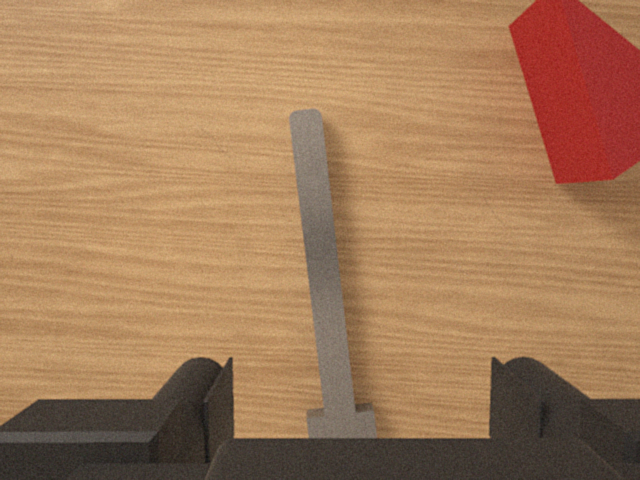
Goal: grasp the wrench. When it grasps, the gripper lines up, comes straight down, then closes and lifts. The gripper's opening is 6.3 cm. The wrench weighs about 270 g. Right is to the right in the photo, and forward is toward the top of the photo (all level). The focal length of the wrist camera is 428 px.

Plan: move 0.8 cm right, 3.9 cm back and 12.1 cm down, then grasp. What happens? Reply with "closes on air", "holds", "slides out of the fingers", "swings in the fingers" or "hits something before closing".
holds
